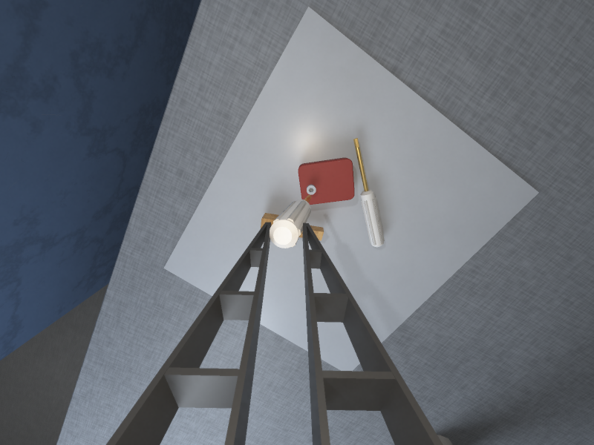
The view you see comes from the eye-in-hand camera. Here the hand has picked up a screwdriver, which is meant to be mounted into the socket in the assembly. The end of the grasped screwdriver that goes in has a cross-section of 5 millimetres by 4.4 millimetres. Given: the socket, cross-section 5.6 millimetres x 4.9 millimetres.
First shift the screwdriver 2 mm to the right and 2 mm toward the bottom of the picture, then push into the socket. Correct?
No. That move goes the wrong way. Tilt the screwdriver's back end 6 degrees to the right and 3 degrees toward the bottom of the picture, pivoting on its tip. Twist it 10 degrees anticlockwise, as seen from its back end. Move the screwdriver 2 mm to the right and 2 mm toward the top of the picture. Then guide it straight in.
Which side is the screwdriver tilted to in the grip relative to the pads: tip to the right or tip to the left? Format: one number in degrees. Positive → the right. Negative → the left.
10
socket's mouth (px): [311, 190]
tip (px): [309, 197]
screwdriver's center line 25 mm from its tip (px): [306, 201]
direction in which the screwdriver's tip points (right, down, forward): [0.17, -0.26, 0.95]
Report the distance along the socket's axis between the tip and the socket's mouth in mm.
Can't tell exactly when looking along the axis: about 21 to 51 mm. A look from the side would help.
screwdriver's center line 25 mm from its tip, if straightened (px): [309, 202]
